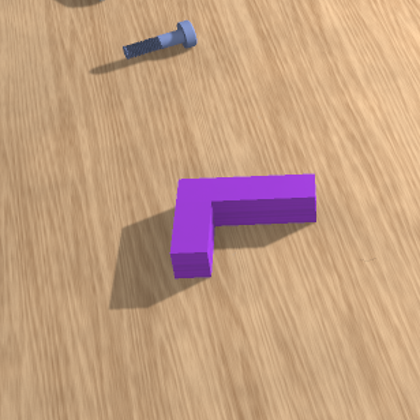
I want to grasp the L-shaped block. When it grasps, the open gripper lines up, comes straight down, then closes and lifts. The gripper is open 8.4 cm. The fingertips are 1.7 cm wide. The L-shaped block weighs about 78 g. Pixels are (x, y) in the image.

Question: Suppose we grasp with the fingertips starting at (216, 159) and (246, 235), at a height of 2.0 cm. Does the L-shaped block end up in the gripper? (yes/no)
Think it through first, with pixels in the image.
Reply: Way in: clear.
The fingers overlap it by 0.4 cm from their tips.
Width at the pads: 3.0 cm
Once gripped, the pads press on it head-on.
Weight: about 78 g
Center of mass: (229, 213), 1.2 cm horizontally from the middle of where it's gripped
The pads can hold that.
Answer: yes
